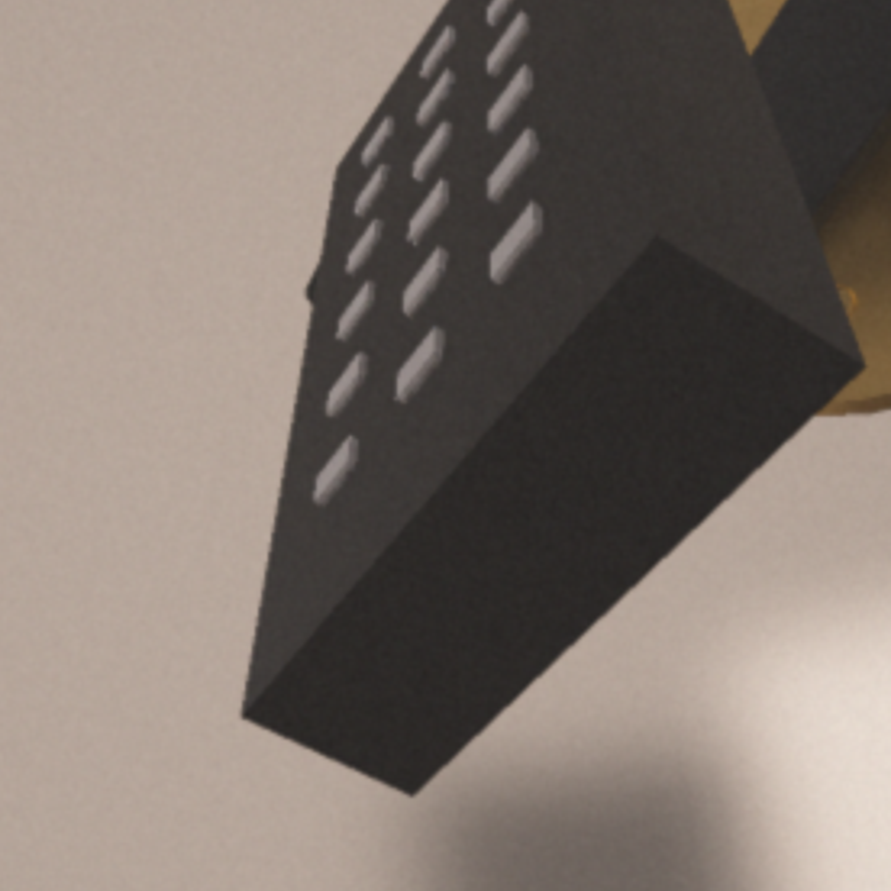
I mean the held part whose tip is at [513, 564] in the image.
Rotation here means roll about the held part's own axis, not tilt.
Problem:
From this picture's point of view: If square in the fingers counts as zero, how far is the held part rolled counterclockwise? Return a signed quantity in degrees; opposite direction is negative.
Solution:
-8
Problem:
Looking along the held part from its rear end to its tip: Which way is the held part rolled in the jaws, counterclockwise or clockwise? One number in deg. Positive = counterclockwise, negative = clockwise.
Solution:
8
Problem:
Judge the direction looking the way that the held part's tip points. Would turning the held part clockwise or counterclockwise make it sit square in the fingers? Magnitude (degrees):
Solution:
8° clockwise
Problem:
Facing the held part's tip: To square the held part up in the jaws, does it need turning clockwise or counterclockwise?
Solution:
Counterclockwise
